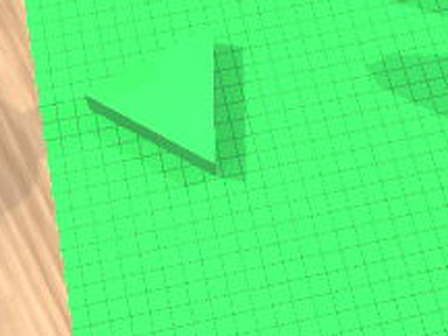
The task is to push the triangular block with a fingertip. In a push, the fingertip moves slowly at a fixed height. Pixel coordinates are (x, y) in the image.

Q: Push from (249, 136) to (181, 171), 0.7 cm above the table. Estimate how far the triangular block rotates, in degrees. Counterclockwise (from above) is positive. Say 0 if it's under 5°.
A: -37
